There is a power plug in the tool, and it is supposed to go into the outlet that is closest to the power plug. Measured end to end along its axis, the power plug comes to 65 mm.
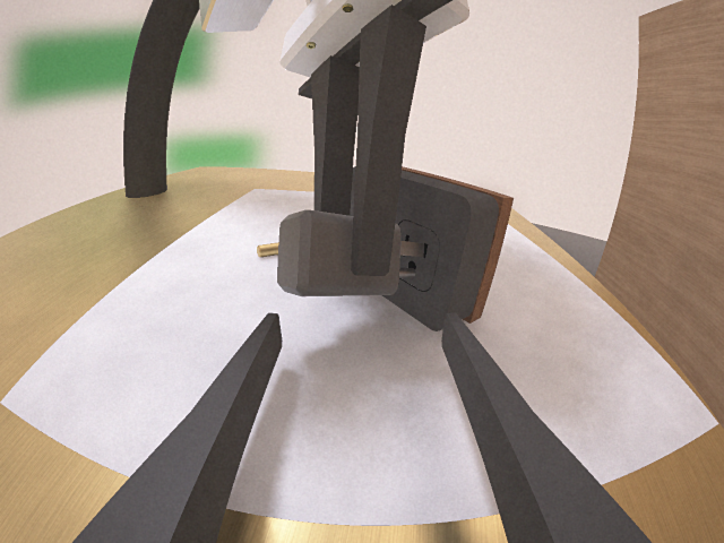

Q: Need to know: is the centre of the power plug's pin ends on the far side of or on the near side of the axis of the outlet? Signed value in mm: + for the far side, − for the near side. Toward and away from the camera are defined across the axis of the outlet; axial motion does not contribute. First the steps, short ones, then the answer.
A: Tip at (413, 260), outlet at (413, 255)
Gap along the axis ≈ 3.7 mm
Pushed straight in, it lands at (418, 259)
Its miss has a component of 3.6 px to the near side
Scale that way ≈ 1.43 px/mm
Offset = 3.6 / 1.43 = 2.5 mm
So: -2.5
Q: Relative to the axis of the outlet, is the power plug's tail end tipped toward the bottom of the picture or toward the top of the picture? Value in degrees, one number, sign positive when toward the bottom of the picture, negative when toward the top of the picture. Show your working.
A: Tip at (413, 260)
50 mm back along its center line: (322, 254)
If it were straight, that would be at (324, 282)
The difference has a component of 27.2 px toward the top of the picture
At about 2.55 px/mm, that's 27.2 / 2.55 = 10.7 mm
Its tail end leans asin(10.7 / 50) = 12° that way, so its tip points toward the bottom of the picture
So: -12
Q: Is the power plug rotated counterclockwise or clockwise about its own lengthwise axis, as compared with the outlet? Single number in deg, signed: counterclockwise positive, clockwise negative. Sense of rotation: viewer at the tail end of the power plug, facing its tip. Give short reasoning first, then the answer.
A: Across its tip, its midline runs from (412, 277) to (414, 244)
Matched to the outlet, that would run from (408, 276) to (418, 245)
So it's rolled about 21° counterclockwise
So: 21
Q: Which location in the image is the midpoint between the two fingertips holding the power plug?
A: (348, 273)
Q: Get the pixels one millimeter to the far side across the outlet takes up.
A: 1.4
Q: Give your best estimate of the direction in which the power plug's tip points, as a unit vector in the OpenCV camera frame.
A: [0.81, 0.03, 0.58]
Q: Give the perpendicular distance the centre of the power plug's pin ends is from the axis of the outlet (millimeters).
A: 3.6 mm
